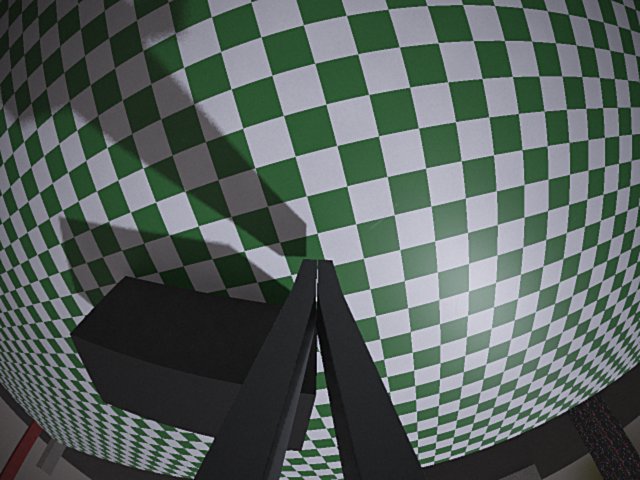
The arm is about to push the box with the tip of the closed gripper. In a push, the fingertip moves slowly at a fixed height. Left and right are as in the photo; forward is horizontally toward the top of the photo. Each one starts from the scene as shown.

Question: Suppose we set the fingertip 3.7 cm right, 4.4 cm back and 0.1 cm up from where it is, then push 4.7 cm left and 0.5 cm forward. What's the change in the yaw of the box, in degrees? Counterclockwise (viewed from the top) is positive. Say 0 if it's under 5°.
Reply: 0

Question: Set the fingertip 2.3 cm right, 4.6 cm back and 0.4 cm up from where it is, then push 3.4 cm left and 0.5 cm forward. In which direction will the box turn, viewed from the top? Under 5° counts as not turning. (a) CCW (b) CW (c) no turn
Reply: c

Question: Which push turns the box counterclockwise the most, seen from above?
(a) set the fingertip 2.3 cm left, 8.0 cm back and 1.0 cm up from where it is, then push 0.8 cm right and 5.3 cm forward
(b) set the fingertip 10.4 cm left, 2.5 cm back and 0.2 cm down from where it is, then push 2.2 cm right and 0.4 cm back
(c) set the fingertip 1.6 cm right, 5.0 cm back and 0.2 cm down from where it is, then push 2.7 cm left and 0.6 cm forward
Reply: (a)

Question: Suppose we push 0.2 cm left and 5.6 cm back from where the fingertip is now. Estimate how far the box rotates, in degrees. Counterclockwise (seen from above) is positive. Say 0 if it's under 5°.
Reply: -37
